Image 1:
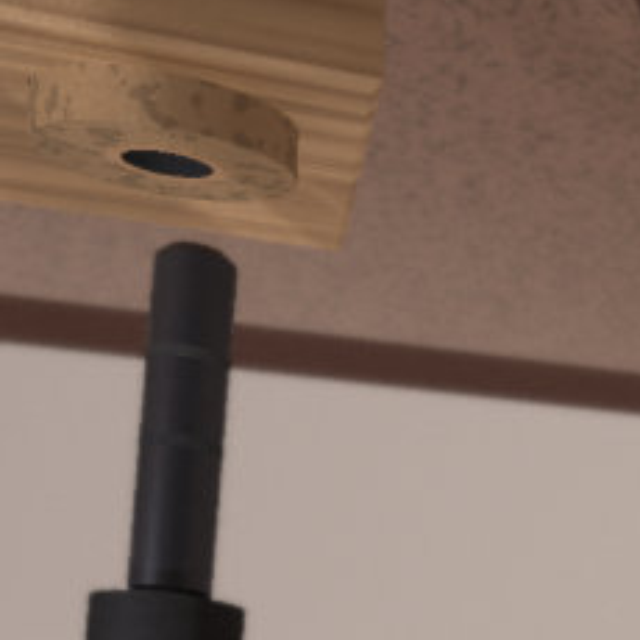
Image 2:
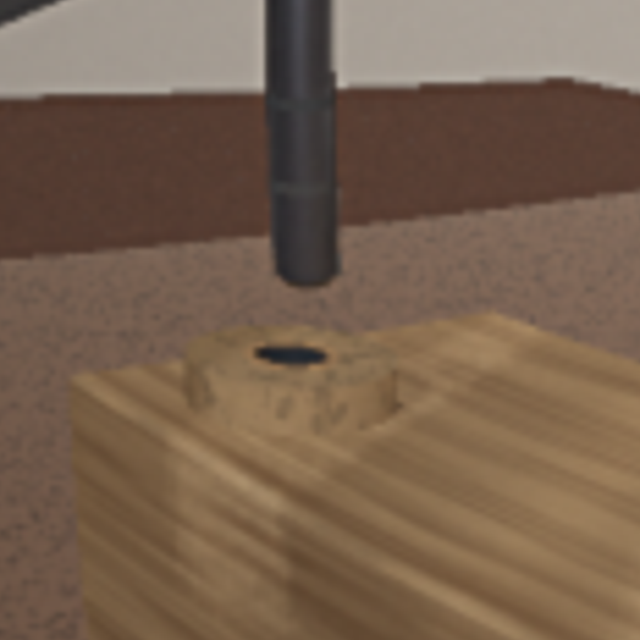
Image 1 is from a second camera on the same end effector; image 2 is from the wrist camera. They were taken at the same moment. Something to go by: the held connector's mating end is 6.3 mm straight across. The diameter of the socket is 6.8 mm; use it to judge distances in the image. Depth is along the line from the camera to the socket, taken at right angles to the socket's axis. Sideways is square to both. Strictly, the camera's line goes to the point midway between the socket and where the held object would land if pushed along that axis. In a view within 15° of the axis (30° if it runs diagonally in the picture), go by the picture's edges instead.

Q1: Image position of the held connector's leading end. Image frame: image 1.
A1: [197, 252]
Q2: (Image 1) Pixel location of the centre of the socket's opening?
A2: [167, 163]
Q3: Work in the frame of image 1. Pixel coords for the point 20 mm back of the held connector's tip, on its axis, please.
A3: [178, 484]
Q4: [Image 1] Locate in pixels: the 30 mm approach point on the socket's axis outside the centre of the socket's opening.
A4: [160, 532]
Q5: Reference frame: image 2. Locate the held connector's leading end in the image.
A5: [307, 280]
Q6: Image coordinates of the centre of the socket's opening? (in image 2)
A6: [291, 355]
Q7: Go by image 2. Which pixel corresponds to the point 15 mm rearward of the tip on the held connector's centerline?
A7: [301, 119]
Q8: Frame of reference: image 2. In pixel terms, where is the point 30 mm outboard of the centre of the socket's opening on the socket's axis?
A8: [298, 17]
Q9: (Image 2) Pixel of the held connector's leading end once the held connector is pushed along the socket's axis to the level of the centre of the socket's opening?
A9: [307, 344]
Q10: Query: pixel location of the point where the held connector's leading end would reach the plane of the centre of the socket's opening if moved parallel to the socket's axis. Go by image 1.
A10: [198, 180]
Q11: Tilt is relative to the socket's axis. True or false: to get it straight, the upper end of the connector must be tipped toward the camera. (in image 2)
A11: False
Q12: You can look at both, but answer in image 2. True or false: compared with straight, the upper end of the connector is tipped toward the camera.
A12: True
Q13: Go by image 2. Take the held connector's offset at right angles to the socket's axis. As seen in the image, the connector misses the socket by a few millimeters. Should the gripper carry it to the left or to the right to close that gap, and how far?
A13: To the left, 1.5 mm
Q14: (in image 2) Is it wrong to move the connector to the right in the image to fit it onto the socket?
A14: Yes
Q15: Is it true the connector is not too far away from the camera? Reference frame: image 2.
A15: No
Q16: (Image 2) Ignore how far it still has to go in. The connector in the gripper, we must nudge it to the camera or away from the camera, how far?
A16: To the camera, 3.7 mm.
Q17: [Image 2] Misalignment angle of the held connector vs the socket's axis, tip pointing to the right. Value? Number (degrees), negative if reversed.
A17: 3
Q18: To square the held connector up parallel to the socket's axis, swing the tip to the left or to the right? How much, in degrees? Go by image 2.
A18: 3 degrees left
